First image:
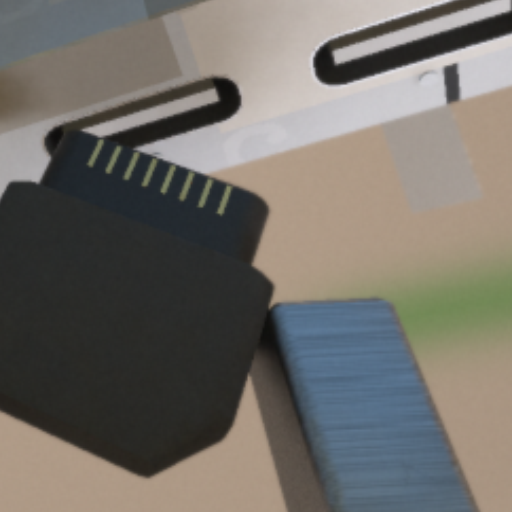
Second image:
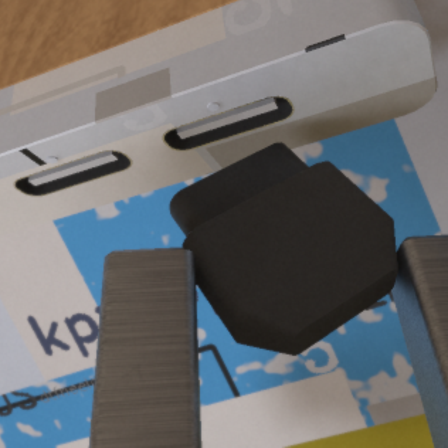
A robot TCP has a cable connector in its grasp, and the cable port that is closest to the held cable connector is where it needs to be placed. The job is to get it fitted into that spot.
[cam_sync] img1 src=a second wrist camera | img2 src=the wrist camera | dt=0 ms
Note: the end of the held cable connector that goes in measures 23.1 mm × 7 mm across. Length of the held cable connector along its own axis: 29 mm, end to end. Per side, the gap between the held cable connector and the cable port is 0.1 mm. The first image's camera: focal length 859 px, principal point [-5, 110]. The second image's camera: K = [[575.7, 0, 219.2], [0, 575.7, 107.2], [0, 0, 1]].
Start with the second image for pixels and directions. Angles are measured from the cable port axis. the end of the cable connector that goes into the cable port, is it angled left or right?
left

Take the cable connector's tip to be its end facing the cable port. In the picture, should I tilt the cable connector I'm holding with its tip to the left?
No

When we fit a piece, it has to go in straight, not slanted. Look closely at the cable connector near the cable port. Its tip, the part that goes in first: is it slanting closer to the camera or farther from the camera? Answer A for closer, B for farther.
B

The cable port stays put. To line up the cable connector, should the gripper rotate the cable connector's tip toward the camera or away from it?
Rotate the tip 11° toward the camera.

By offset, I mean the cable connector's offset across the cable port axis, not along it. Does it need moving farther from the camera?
No.

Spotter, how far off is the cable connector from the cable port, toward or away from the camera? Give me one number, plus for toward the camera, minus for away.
-1.4 mm

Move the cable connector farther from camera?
No

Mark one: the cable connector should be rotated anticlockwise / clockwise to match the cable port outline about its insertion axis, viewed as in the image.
anticlockwise

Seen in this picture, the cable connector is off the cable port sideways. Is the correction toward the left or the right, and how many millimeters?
Toward the right, 0.8 mm

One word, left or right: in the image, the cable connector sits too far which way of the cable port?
left
